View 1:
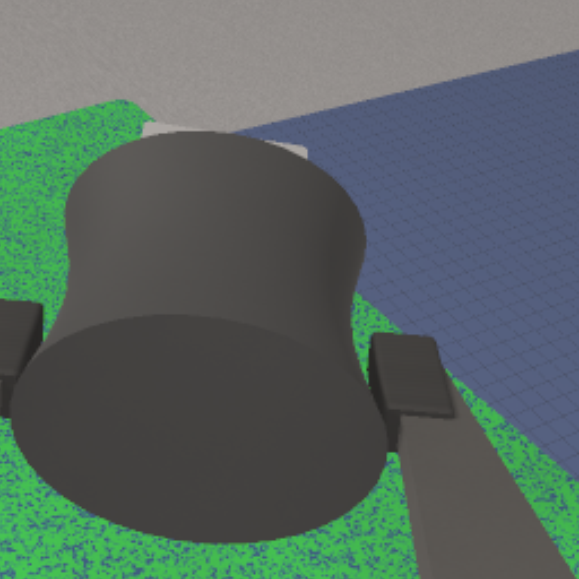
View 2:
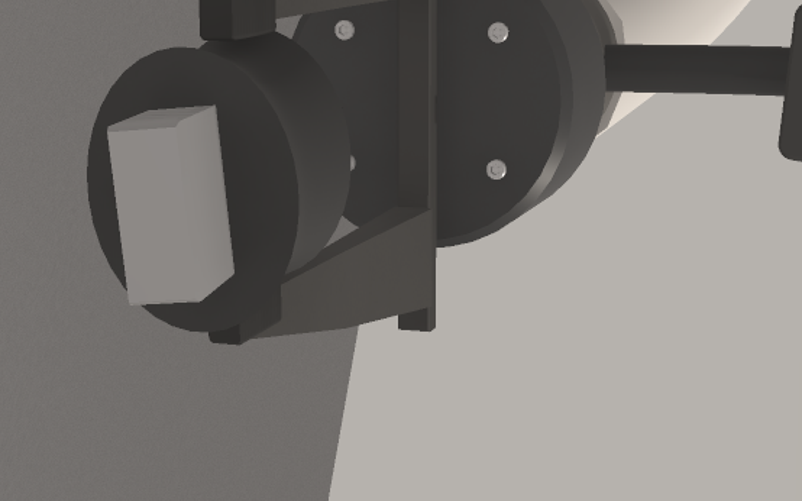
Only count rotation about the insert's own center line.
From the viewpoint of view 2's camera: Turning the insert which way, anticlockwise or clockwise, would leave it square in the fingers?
Clockwise

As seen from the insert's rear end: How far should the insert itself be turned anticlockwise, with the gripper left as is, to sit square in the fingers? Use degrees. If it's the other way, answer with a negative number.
+5
